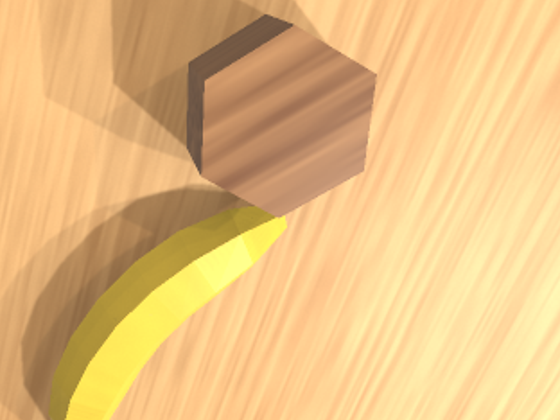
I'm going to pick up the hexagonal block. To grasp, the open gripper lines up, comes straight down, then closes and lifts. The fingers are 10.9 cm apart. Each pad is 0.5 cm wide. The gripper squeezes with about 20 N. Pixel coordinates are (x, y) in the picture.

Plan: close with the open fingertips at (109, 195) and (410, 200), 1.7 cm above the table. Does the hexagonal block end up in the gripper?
No.
